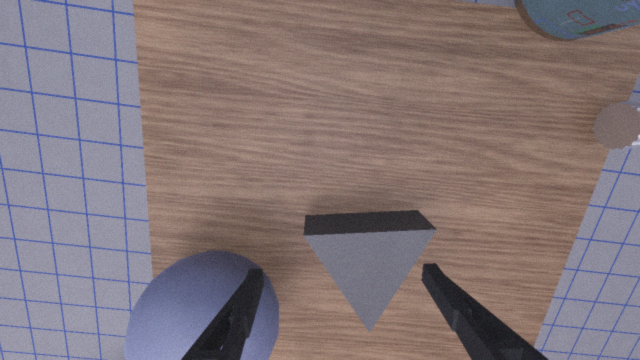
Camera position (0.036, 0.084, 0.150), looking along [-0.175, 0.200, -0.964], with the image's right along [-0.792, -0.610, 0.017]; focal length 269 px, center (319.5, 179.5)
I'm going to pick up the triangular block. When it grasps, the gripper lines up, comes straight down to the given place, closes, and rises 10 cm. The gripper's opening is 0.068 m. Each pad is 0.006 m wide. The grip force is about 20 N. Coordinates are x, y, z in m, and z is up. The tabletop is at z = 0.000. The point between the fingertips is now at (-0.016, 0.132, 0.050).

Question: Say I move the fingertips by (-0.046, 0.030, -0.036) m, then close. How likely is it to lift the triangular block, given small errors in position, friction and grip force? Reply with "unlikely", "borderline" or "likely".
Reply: borderline

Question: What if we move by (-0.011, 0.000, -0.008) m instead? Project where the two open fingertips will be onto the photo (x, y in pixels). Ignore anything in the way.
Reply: (287, 279) and (432, 274)

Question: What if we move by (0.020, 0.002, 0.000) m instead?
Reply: (220, 255) and (382, 250)

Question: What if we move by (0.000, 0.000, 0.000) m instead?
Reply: (264, 277) and (422, 272)

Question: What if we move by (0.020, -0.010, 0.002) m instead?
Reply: (234, 236) and (403, 231)
